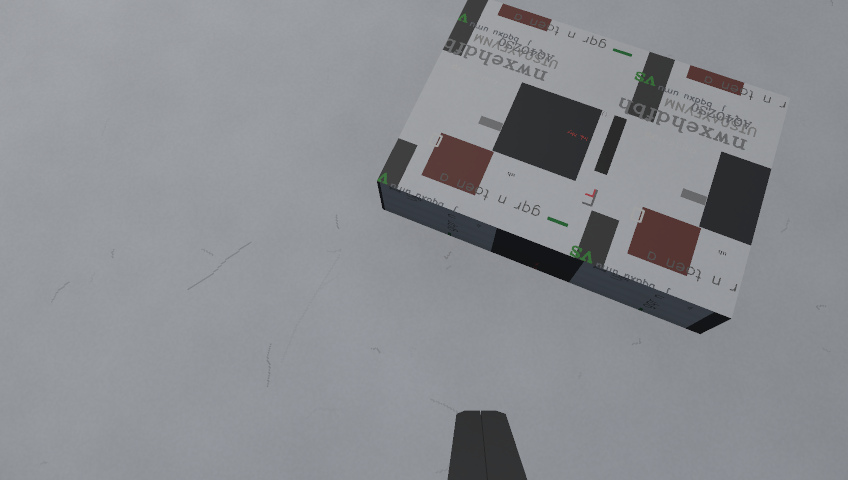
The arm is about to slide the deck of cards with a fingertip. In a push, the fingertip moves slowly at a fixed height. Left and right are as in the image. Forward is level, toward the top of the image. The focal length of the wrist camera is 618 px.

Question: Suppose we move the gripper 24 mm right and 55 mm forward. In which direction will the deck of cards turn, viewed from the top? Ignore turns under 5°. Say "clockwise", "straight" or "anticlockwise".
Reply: straight

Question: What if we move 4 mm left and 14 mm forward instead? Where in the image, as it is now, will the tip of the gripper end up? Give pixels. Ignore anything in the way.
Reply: (460, 353)

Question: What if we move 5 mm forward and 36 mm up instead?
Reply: (493, 374)
